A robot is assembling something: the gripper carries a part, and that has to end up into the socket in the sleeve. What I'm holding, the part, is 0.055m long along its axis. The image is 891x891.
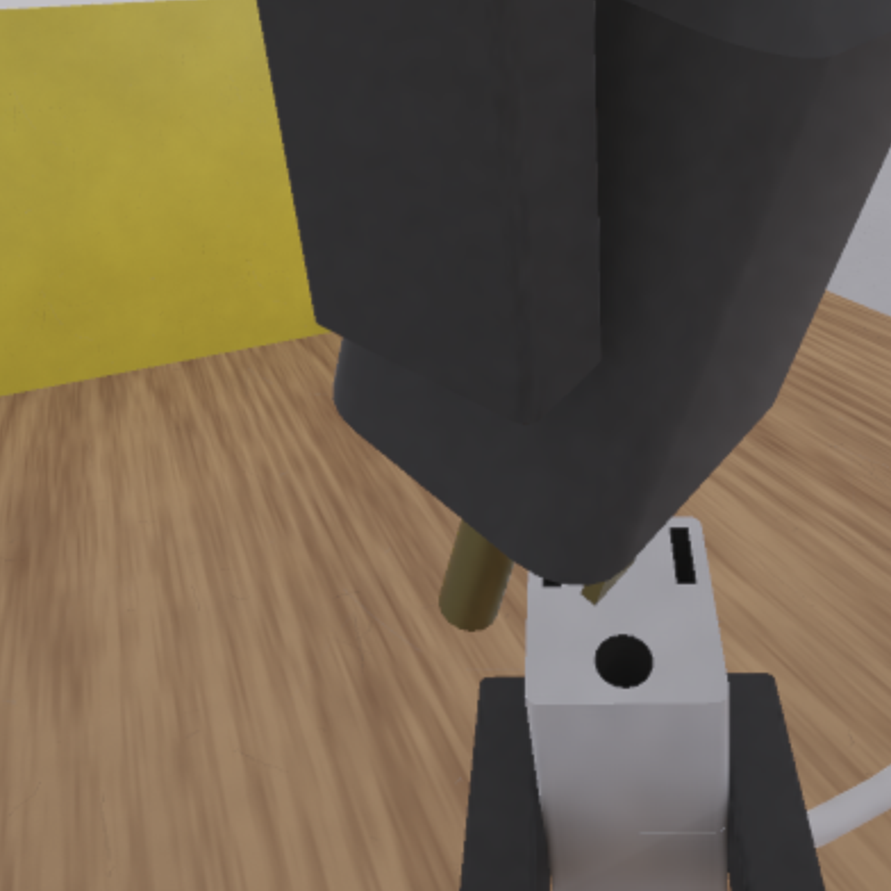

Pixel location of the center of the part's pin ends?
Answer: (511, 566)

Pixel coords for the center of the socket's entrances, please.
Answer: (619, 602)

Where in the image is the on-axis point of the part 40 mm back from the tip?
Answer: (653, 141)

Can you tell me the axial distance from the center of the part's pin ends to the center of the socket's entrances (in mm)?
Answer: 12.0 mm

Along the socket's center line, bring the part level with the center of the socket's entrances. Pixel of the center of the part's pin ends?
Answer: (524, 661)

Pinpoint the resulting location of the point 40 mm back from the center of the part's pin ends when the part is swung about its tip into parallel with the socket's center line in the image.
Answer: (451, 131)

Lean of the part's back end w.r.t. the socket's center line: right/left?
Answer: Right

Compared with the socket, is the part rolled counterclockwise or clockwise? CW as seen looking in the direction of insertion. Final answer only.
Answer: Clockwise

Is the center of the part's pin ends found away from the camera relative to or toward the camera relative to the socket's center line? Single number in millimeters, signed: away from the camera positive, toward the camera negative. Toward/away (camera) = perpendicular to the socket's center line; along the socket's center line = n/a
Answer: -5.2

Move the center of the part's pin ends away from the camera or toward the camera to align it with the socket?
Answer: Away
